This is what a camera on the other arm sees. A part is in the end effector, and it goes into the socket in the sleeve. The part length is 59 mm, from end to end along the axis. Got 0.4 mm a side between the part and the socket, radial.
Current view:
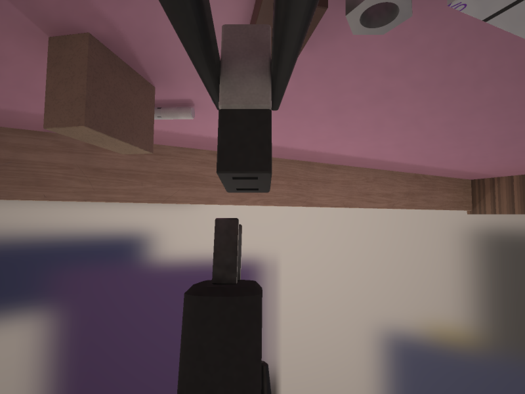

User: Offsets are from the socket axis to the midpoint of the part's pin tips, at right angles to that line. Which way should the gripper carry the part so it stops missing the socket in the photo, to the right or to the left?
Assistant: It should carry it to the right.
